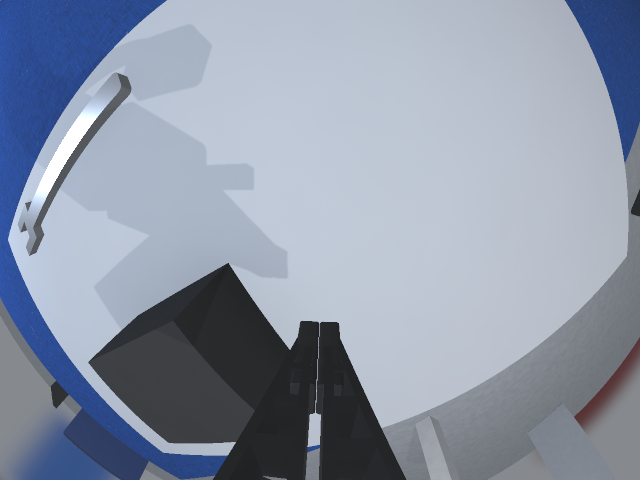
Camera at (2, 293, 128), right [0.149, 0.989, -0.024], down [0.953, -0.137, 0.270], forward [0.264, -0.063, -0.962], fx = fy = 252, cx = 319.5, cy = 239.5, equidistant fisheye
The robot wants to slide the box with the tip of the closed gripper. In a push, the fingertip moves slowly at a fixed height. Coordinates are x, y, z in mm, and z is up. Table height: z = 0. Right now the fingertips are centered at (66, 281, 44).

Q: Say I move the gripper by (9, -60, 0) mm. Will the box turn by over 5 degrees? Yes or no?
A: Yes

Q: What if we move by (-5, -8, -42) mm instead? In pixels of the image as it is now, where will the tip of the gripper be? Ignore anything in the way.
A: (304, 284)

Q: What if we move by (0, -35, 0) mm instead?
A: (241, 341)

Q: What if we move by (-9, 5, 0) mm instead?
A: (327, 317)
